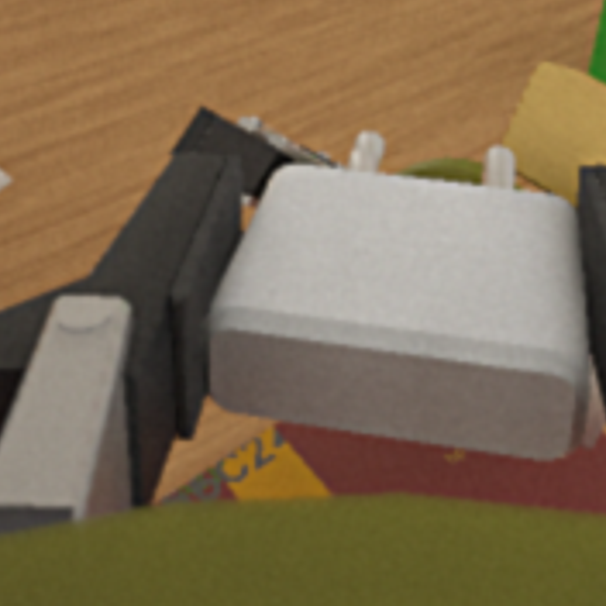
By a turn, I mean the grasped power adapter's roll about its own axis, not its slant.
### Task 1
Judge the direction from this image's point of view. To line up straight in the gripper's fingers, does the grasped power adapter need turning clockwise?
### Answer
No
